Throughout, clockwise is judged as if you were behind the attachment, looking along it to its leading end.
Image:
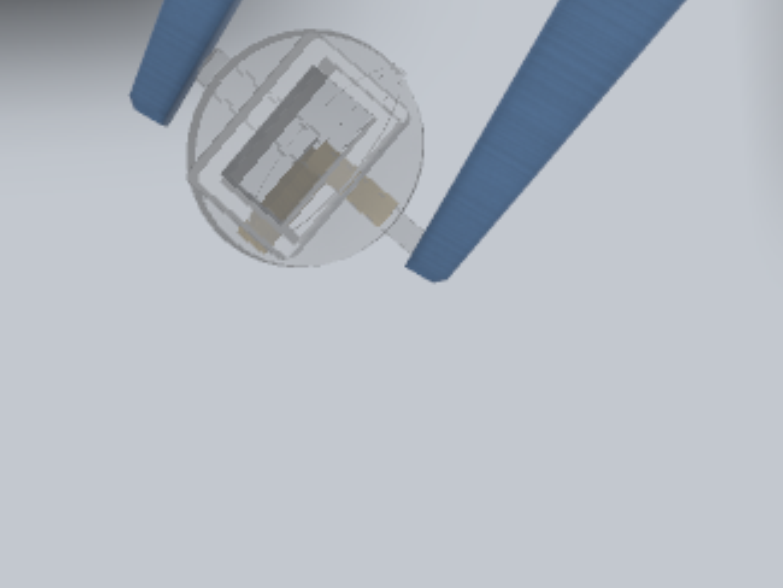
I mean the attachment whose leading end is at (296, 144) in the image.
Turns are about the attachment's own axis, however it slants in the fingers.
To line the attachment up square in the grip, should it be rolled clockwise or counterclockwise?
clockwise
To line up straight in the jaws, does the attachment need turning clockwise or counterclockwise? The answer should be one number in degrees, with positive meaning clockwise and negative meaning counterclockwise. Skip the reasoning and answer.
10
